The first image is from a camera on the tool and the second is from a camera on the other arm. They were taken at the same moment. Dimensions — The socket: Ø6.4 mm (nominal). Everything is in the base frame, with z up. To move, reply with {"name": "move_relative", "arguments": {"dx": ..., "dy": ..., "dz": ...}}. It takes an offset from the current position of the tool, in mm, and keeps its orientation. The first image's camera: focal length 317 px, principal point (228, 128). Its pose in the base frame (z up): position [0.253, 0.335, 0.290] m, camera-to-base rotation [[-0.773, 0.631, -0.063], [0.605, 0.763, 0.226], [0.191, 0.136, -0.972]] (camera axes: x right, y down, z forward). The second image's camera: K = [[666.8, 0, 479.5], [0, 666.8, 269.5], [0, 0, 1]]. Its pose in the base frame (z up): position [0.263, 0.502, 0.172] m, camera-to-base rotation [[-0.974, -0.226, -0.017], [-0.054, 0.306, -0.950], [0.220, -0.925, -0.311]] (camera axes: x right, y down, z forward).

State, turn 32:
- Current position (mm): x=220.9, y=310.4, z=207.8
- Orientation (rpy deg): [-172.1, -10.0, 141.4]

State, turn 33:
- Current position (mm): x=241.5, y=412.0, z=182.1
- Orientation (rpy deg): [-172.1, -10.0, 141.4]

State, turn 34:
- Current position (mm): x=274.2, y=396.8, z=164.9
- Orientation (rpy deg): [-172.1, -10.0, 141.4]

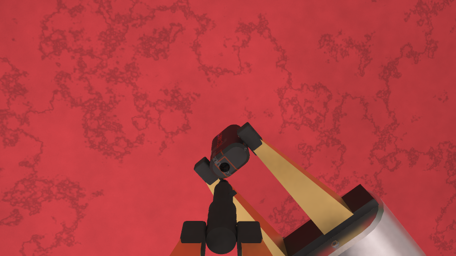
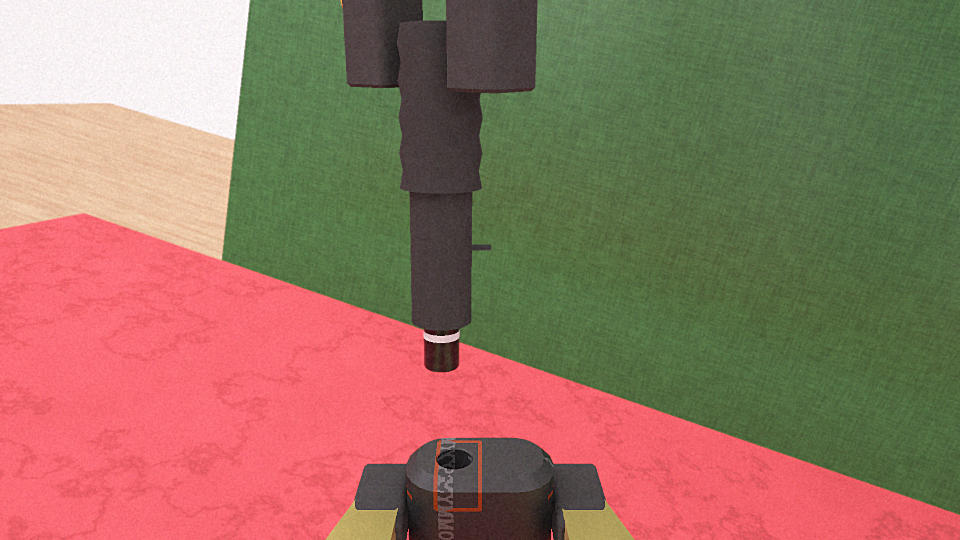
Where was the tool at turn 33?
x=241.5, y=412.0, z=182.1
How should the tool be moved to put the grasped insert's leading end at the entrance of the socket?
{"name": "move_relative", "arguments": {"dx": -6.1, "dy": -1.3, "dz": -18.4}}
